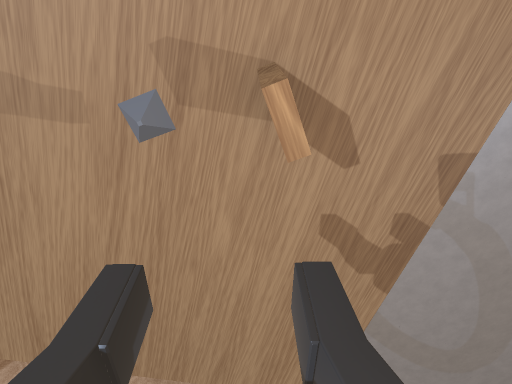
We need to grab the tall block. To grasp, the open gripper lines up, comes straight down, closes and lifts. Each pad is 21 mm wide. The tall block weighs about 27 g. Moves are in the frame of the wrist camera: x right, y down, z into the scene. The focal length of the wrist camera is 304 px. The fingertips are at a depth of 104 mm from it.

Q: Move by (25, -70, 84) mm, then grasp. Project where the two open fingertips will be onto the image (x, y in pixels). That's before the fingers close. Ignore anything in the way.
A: (237, 131) and (316, 130)

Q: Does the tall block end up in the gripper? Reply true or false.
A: true

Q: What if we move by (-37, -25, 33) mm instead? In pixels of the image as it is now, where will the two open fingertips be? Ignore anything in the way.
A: (93, 208) and (202, 207)

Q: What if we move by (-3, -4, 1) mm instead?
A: (140, 275) and (283, 273)

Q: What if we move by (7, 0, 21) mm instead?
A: (185, 271) and (303, 269)

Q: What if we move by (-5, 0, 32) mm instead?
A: (162, 264) and (271, 263)

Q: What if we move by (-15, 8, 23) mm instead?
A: (131, 290) and (249, 288)

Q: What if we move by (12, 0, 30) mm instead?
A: (199, 266) and (310, 264)

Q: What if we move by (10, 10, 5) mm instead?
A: (182, 312) and (318, 309)
